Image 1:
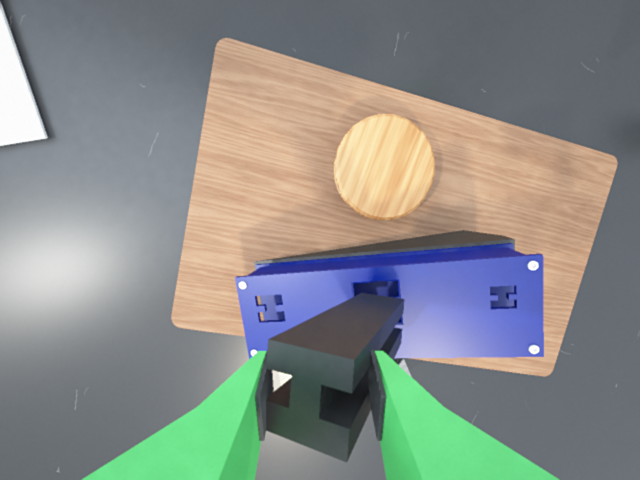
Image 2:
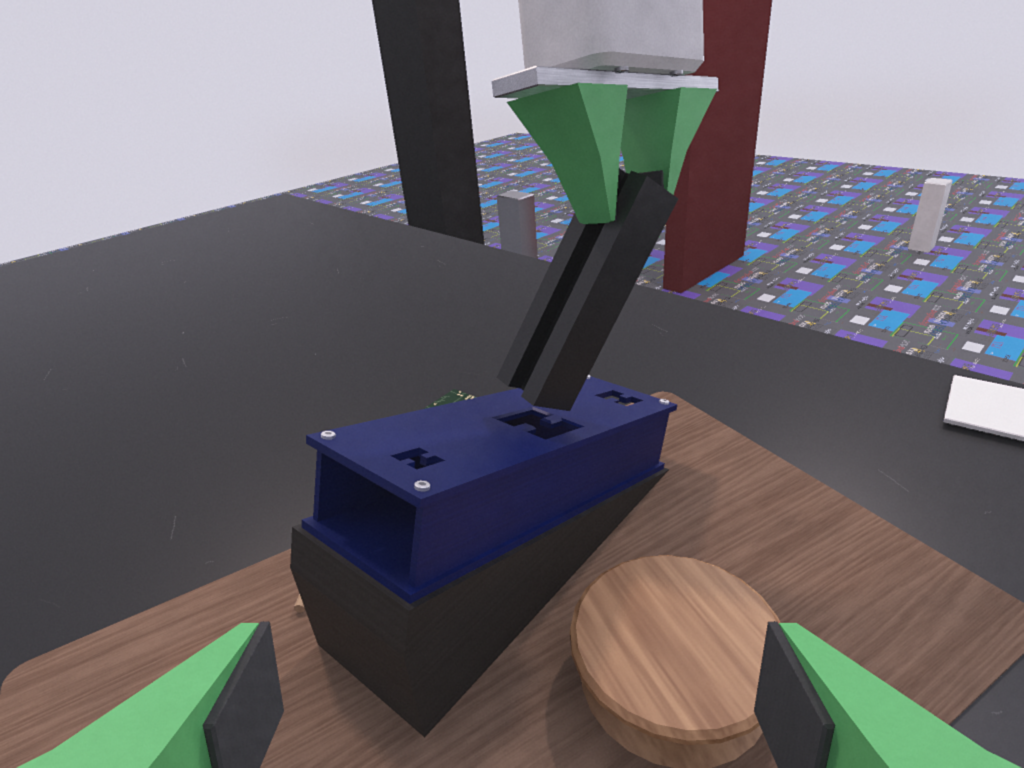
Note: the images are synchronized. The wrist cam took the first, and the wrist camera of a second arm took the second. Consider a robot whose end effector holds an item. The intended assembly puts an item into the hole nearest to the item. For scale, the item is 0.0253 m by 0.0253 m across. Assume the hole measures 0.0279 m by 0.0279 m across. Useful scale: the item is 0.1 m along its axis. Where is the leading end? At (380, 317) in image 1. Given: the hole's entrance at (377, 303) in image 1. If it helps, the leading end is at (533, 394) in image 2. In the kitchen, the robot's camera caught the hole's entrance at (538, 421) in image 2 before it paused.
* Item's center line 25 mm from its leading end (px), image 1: (370, 327)
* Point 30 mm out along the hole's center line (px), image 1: (377, 325)
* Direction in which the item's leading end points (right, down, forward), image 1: [0.40, 0.03, 0.92]
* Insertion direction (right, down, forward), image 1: [0.19, -0.17, 0.97]
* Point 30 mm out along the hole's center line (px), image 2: (548, 356)
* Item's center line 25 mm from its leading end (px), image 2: (558, 343)
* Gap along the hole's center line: 12.0 mm
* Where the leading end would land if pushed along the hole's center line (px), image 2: (529, 420)
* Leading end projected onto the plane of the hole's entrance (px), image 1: (380, 309)

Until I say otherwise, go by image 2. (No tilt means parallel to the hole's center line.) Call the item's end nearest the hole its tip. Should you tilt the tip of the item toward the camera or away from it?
away

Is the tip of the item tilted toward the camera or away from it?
toward

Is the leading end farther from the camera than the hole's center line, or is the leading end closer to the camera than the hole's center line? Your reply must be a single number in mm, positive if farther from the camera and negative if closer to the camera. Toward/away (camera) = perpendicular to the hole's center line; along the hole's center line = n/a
+0.6

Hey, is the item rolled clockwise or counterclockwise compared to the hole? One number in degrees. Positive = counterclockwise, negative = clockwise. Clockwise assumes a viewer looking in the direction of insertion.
-8

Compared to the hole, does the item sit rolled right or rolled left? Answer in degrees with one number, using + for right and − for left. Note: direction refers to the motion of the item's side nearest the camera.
-8

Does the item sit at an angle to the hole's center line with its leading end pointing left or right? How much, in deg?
17° left

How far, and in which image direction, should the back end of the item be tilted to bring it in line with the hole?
17° to the left

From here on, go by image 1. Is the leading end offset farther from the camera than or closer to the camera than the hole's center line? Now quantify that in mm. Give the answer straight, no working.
3.6 mm farther

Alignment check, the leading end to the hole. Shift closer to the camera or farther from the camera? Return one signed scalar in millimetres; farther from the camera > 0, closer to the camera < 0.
-3.6
